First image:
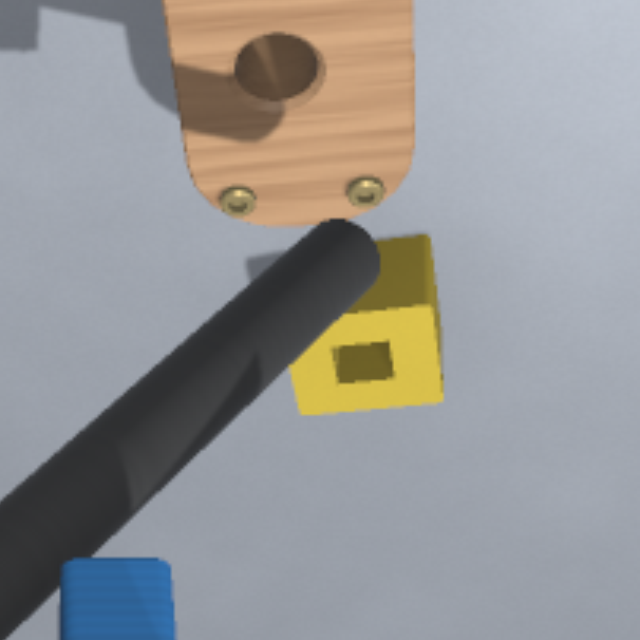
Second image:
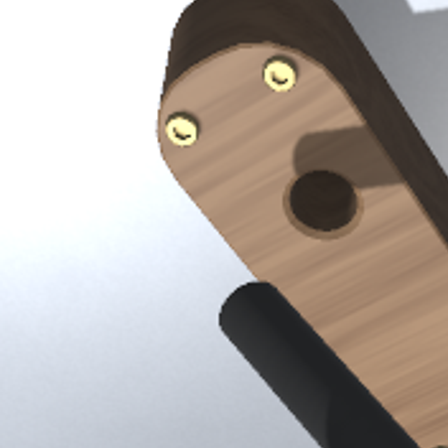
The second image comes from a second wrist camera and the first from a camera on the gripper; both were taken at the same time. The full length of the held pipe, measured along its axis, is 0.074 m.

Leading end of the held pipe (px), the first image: [342, 257]
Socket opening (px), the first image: [275, 73]
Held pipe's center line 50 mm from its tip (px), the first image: [76, 501]
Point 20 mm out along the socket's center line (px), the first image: [269, 204]
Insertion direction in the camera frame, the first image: [0.12, -0.84, 0.53]
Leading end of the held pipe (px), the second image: [250, 311]
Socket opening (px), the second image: [323, 204]
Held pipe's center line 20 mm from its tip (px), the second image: [338, 411]
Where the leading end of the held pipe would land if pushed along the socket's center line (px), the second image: [259, 202]
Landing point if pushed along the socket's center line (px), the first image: [344, 99]
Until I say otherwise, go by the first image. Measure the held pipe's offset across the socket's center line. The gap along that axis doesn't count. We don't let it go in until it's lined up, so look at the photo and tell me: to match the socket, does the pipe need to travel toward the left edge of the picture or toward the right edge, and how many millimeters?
Toward the left edge, 7 mm
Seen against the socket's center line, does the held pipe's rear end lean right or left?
Left
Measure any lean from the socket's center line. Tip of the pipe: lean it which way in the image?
Left
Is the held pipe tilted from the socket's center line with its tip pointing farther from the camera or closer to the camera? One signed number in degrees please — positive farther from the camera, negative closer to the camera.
19
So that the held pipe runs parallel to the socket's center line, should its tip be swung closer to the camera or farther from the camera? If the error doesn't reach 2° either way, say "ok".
Closer
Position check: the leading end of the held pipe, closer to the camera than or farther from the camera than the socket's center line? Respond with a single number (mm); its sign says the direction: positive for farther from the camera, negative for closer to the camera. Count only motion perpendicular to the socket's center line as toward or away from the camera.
4
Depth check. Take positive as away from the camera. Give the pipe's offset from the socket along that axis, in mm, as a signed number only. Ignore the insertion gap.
+4
